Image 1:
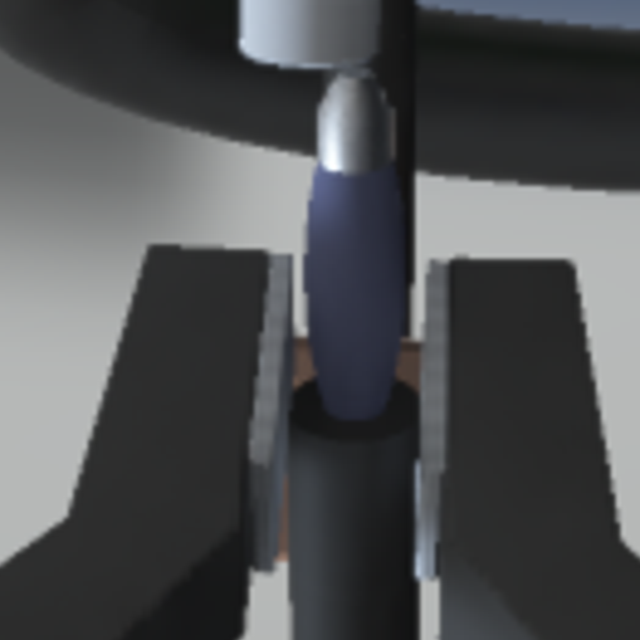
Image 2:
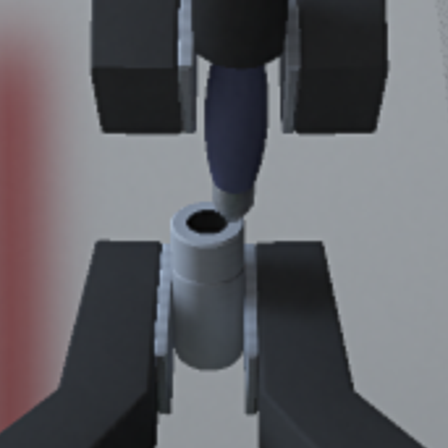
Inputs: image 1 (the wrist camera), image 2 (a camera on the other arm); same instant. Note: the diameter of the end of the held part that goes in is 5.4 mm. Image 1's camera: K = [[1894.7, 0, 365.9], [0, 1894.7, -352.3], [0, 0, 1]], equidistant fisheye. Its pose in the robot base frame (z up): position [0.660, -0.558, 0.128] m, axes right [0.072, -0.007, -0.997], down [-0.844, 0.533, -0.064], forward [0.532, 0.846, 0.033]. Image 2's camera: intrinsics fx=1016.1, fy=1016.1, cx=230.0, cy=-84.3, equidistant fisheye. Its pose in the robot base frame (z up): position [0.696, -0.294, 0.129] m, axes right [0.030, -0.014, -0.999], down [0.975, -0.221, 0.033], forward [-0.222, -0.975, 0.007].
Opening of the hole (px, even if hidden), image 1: (309, 52)
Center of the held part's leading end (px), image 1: (355, 72)
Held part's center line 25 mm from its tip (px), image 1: (355, 368)
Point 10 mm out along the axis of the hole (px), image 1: (306, 185)
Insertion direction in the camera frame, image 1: [0.03, -1.00, -0.01]
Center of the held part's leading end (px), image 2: (232, 216)
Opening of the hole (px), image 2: (207, 222)
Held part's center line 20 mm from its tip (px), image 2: (236, 97)
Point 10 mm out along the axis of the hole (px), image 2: (206, 159)
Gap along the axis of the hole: 1.5 mm
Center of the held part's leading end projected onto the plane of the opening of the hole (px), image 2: (232, 225)
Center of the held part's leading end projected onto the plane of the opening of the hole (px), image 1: (356, 52)

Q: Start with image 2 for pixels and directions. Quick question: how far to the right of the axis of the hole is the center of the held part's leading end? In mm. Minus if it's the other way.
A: 3.3

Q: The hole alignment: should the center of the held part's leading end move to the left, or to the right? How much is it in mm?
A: Left, 3.3 mm

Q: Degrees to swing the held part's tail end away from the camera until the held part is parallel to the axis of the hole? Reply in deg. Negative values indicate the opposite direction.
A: 8

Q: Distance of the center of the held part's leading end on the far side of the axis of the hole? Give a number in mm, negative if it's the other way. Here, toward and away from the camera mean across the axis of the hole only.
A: -0.8

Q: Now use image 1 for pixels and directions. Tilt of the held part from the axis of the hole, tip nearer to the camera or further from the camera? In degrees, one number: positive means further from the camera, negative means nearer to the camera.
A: -8

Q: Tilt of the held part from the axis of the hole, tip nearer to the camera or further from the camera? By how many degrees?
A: Nearer, 8°
